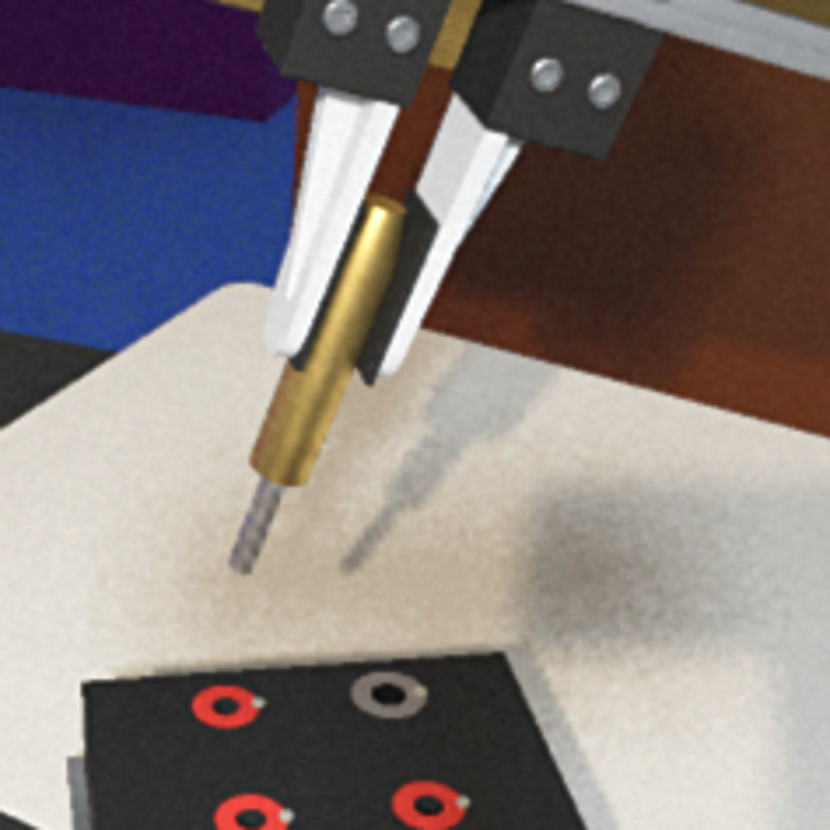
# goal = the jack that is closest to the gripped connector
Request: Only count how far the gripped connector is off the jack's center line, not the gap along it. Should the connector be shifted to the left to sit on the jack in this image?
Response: Yes
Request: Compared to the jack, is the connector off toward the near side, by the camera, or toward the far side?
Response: Toward the near side, 2.0 mm.
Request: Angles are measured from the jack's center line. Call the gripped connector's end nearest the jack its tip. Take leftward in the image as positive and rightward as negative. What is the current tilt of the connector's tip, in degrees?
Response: 17°
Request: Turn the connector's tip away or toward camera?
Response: away
